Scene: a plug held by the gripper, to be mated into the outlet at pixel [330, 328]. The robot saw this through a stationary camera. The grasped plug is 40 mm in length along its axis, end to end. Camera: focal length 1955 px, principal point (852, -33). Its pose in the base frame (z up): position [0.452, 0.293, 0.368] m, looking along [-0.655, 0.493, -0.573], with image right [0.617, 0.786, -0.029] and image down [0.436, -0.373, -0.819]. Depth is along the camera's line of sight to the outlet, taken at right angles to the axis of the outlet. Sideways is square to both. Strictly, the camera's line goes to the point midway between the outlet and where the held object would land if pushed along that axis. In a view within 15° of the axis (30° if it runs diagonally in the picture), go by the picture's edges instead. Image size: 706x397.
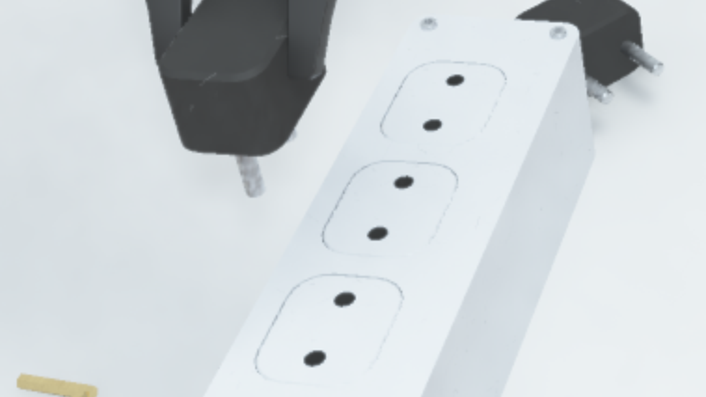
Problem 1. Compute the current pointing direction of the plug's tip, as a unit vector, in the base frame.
[0.00, 0.02, -1.00]
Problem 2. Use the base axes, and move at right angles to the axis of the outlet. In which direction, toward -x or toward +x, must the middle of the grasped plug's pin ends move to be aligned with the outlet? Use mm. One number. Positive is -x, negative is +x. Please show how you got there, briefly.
Move to the right ≈ 3.2 mm, along [0.27, 0.96, 0.00]
Move further from the camera ≈ -21.1 mm, along [-0.96, 0.27, 0.00]
x: 3.2 × 0.27 + -21.1 × -0.96 = 21.1 mm
Answer: -21.1
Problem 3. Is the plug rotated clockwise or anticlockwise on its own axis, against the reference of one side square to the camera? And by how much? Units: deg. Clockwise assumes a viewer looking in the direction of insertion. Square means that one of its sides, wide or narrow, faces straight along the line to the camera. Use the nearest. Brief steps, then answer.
Across its tip, its midline runs from (263, 164) to (281, 165)
Square to the camera, that would run from (263, 167) to (281, 162)
So it's rolled about 32° clockwise
Answer: Clockwise, 32°
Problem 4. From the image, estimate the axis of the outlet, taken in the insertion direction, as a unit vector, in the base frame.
[0.00, 0.00, -1.00]
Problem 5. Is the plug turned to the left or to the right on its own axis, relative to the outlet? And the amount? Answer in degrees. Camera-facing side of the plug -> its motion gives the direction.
0°
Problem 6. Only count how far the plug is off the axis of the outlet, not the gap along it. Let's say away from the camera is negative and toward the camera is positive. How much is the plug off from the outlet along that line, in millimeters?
-21.1 mm
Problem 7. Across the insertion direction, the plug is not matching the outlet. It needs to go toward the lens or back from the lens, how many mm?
Toward the lens, 21.1 mm.
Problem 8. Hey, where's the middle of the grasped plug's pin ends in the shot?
(272, 164)
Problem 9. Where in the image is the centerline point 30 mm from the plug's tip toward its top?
(243, 61)
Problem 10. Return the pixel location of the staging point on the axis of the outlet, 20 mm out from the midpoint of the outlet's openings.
(313, 264)
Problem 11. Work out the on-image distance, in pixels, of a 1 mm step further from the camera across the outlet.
3.0
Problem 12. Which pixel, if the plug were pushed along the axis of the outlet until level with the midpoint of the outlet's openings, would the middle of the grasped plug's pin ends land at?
(300, 273)
